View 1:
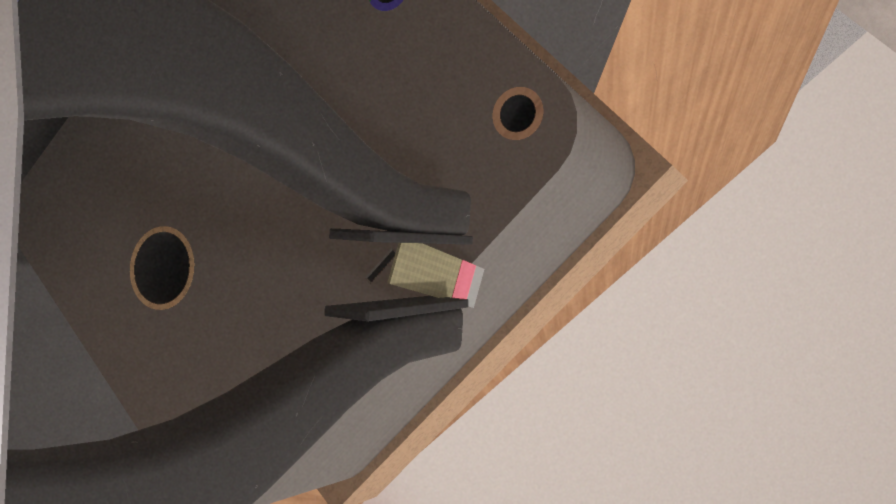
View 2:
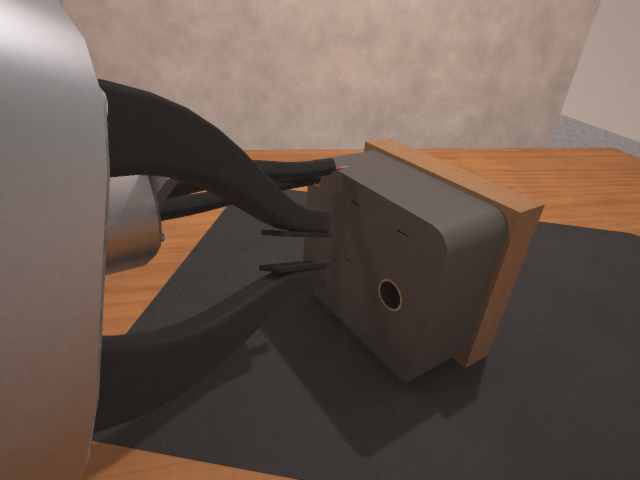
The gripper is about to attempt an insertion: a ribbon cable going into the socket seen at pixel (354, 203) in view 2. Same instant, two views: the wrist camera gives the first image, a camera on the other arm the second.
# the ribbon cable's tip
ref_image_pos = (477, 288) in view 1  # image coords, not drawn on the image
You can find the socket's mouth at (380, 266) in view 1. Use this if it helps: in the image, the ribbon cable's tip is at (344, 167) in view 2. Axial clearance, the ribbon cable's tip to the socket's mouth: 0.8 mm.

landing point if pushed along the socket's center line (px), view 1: (479, 288)
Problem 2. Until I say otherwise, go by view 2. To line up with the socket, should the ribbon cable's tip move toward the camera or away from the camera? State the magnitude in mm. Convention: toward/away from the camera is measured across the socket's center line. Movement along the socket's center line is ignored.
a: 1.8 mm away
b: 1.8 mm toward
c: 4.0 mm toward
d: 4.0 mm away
b
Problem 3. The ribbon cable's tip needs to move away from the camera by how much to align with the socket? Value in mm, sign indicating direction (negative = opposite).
-1.8
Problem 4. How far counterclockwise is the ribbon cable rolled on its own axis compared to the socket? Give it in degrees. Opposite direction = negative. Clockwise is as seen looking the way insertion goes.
31
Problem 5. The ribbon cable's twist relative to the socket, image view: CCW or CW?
CCW
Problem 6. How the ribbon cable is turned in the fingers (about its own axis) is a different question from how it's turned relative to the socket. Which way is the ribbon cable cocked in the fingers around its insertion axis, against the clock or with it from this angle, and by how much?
With the clock, 9°
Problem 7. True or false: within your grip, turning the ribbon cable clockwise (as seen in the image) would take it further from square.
True
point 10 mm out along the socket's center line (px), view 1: (353, 262)
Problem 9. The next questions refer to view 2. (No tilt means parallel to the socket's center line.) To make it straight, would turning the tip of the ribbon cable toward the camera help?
No
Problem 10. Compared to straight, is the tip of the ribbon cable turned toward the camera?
Yes
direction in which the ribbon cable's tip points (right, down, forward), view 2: [0.87, -0.24, 0.43]
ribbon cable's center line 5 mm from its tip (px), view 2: (336, 169)
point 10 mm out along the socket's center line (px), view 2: (340, 206)
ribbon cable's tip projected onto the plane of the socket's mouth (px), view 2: (345, 167)
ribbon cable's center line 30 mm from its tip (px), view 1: (401, 261)
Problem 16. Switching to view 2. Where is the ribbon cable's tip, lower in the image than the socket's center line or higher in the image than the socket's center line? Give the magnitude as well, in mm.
higher, 20.2 mm
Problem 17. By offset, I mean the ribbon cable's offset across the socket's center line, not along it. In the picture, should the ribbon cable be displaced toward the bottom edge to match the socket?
Yes
